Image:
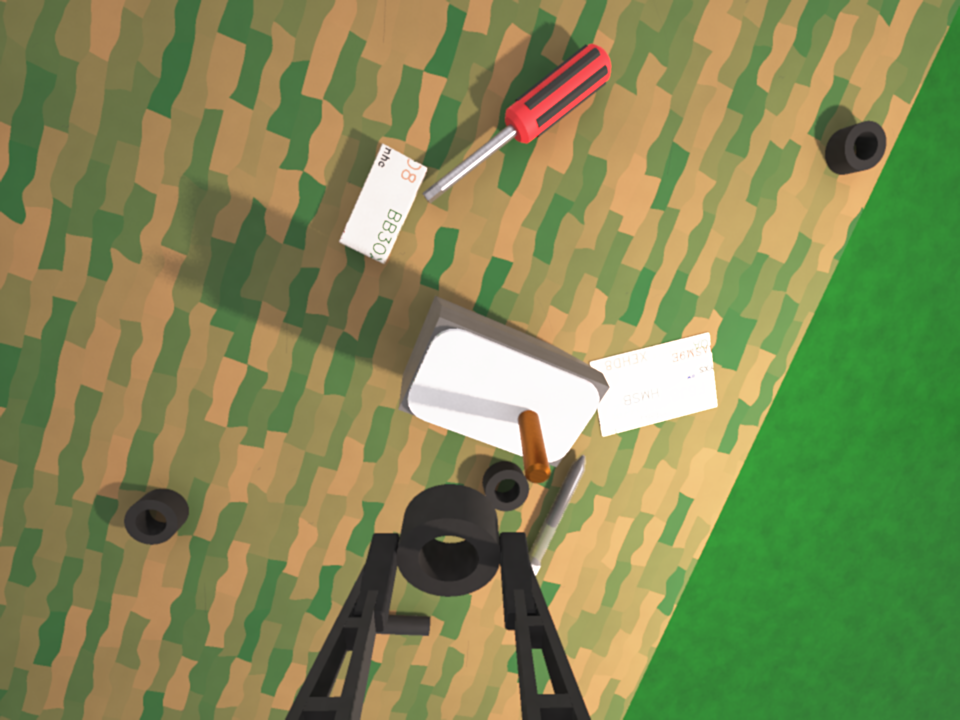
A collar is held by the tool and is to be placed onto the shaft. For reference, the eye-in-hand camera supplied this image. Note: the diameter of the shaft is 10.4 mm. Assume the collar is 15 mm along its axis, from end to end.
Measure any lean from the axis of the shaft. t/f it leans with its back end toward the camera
true
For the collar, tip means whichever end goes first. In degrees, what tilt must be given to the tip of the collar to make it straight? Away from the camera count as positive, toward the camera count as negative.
-5°
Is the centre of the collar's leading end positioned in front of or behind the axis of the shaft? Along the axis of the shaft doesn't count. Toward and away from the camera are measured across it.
in front
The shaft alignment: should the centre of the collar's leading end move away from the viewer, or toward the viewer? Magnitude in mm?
17.8 mm away
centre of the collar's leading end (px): [450, 521]
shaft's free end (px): [538, 476]
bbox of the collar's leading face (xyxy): [403, 483, 497, 557]
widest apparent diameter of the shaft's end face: 18 px
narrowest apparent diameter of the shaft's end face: 14 px
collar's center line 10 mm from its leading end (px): [449, 546]
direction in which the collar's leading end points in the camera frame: [-0.02, -0.39, 0.92]
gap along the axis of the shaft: 38.1 mm
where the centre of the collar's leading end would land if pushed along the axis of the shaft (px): [455, 445]
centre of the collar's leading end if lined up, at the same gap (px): [551, 556]
